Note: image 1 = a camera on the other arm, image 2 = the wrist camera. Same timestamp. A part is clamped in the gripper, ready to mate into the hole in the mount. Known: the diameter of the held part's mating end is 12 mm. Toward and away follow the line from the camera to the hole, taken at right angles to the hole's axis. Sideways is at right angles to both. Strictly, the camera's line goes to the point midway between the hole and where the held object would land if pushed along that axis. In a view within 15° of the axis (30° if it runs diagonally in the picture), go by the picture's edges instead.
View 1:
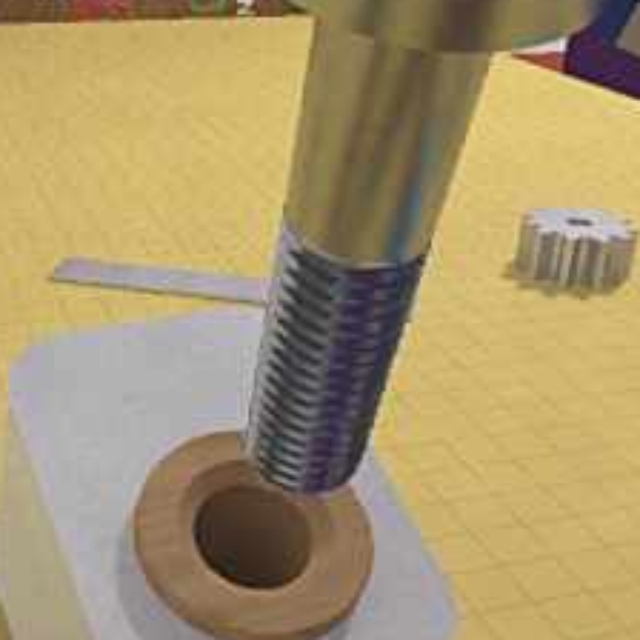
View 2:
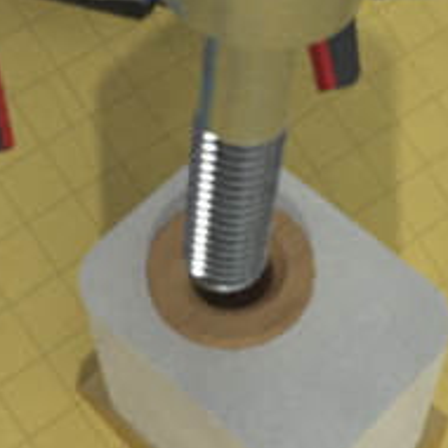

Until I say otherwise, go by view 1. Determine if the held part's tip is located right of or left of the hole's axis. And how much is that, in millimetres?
right, 1.0 mm
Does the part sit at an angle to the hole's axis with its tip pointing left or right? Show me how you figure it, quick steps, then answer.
Tip at (302,450)
30 mm back along its center line: (355,230)
If it were straight, that would be at (402,225)
The difference has a component of 40.7 px left
At about 12.94 px/mm, that's 40.7 / 12.94 = 3.1 mm
Its back end leans asin(3.1 / 30) = 6° that way, so its tip points right
Final answer: right
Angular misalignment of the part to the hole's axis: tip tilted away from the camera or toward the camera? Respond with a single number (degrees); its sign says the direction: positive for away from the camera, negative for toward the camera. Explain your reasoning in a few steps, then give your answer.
If it were straight, the part would be seen about 40° from end-on
It's seen about 35° from end-on
Its back end leans 40 - 35 = 5° toward the camera, so its tip points away from the camera
Final answer: +5
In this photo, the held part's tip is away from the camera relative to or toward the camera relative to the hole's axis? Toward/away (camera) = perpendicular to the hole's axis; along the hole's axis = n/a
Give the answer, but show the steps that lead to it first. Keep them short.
View 1: tip at (302,450), hole at (257,525)
View 2: tip at (223,258), hole at (230,265)
Let g be the gap along the axis, d the offset away from view 1's camera, and s the offset to the right in view 1
s ≈ 1.0 mm
In view 1 it looks 8.6 mm out along the axis: 0.58 g + 0.82 d - 0.01 s = 8.6
In view 2 it looks 1.1 mm out along the axis: 0.49 g - 0.87 d - 0.01 s = 1.1
Solving: g = 9.3 mm, d = 3.9 mm
Final answer: away
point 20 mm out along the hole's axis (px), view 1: (309,407)
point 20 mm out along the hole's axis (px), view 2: (227,193)
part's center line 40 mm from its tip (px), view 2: (248,63)
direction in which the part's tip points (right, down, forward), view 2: [-0.10, 0.49, 0.86]
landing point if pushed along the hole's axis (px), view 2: (225,289)
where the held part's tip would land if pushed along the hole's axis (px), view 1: (278,501)
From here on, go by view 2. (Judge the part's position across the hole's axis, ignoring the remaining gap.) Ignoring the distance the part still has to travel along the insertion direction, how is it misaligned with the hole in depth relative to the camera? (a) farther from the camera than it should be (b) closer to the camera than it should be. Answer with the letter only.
b
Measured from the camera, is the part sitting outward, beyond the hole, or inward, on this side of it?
Inward
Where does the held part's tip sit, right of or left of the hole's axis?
left
